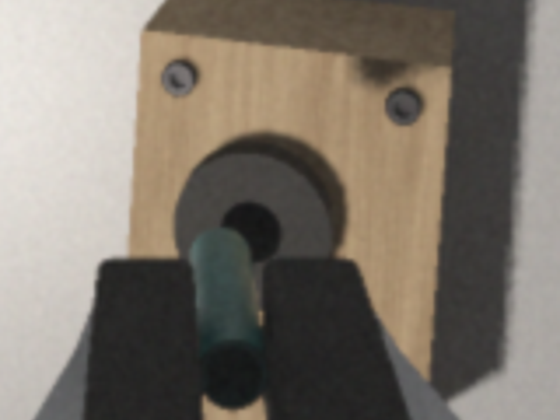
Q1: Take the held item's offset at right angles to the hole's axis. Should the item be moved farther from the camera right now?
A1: Yes

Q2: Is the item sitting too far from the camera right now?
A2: No

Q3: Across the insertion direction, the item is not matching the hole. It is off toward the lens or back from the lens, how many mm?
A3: Toward the lens, 9 mm.

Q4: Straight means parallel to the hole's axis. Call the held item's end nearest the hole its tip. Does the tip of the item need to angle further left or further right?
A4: Further right

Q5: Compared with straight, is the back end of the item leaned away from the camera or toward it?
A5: Toward the camera

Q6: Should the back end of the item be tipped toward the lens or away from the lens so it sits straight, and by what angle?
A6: Away from the lens, 7°
